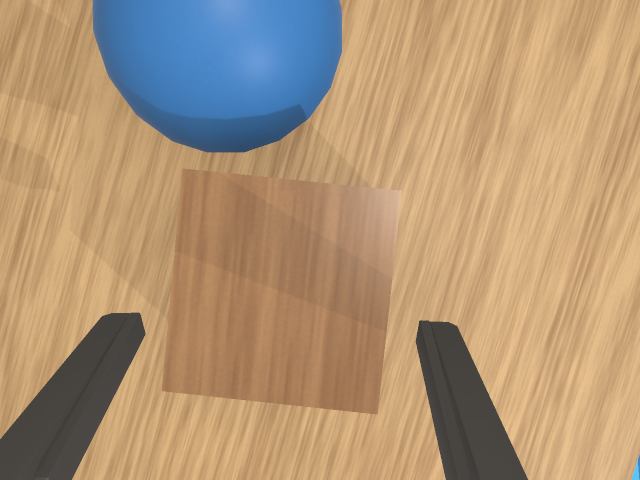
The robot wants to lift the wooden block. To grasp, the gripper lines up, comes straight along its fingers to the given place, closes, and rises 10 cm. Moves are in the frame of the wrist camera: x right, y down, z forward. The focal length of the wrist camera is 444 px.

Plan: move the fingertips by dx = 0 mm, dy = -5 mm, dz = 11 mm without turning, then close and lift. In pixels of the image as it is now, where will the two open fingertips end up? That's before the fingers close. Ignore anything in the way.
[161, 292] and [407, 299]

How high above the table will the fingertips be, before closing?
21 mm

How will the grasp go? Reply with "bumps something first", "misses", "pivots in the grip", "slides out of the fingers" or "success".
success
